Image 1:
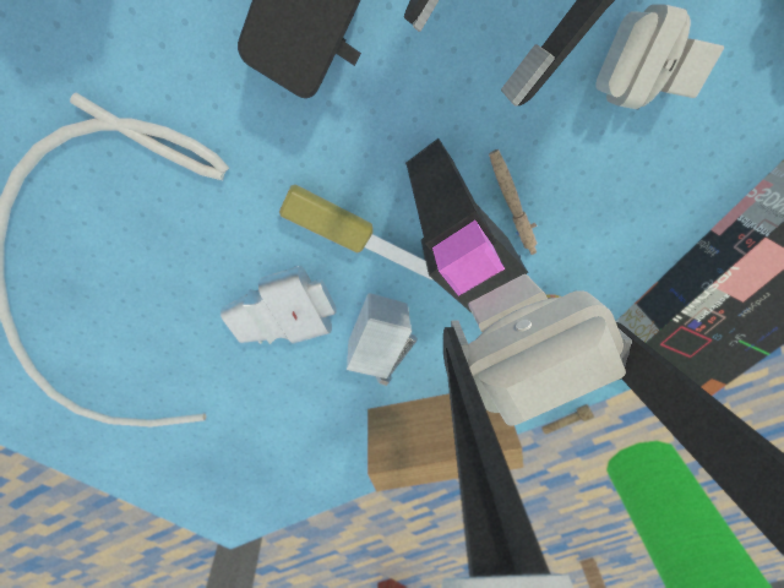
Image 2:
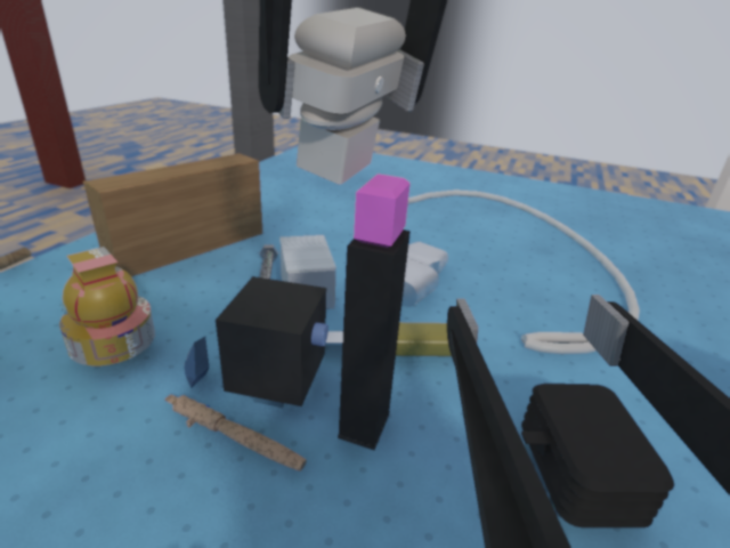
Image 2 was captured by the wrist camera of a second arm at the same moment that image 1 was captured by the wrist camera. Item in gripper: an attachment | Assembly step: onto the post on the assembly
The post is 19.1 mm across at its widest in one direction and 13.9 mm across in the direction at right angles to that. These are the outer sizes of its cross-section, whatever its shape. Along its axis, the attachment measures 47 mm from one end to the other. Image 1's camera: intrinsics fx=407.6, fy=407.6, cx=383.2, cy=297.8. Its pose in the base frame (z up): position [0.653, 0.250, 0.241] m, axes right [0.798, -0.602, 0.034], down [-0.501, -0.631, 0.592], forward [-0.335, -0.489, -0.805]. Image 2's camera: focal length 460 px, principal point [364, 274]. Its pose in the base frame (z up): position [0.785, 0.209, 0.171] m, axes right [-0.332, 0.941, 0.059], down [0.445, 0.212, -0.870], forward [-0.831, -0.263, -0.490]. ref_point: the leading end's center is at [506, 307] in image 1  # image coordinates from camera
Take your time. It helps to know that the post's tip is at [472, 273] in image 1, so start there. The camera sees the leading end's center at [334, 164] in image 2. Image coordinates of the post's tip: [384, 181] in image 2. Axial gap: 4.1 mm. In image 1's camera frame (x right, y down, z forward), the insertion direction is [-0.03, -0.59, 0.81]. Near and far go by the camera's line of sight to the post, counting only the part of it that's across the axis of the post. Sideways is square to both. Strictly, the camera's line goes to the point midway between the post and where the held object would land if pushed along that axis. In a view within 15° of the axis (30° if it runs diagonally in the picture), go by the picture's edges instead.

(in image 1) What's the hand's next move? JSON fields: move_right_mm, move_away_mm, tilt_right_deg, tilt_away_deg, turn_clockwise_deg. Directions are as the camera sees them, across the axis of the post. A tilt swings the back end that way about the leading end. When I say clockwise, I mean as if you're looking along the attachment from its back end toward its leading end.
{"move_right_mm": -6.0, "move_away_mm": -17.0, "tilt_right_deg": -5, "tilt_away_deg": 11, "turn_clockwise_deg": -7}
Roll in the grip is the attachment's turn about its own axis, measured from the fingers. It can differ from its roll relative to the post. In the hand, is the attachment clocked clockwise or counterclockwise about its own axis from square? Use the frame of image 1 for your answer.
Counterclockwise
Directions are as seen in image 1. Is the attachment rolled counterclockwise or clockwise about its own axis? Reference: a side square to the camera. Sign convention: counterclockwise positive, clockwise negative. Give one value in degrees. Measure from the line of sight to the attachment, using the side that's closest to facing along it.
-6
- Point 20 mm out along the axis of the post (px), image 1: [486, 307]
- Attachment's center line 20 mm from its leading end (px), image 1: [524, 334]
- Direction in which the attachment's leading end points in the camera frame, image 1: [-0.03, -0.41, 0.91]
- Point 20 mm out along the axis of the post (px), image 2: [389, 122]
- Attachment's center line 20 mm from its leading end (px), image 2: [343, 108]
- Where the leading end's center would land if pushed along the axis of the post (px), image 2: [334, 175]
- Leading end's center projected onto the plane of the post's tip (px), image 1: [503, 300]
